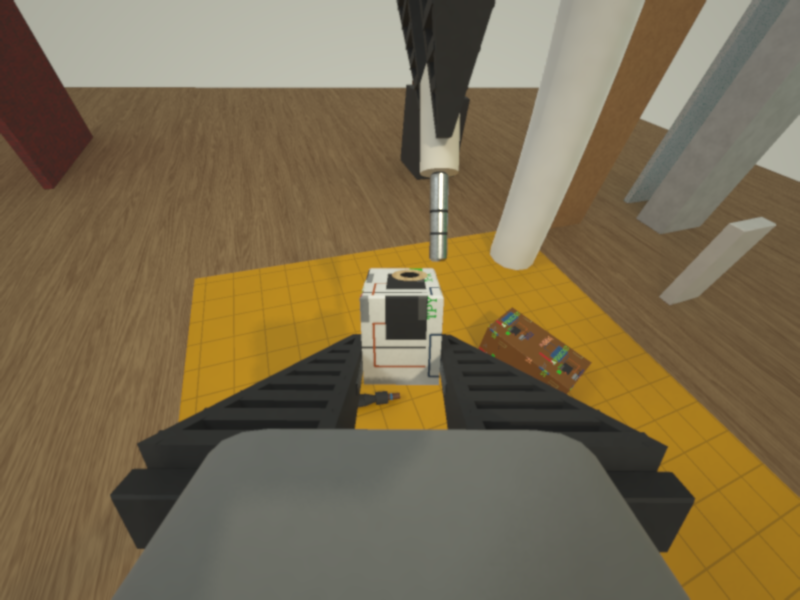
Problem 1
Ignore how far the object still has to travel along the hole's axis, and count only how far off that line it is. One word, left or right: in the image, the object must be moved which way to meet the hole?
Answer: left
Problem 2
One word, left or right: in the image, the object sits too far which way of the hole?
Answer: right
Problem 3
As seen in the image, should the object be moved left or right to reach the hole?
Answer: Left
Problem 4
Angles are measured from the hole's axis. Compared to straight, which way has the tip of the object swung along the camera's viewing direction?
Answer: Toward the camera
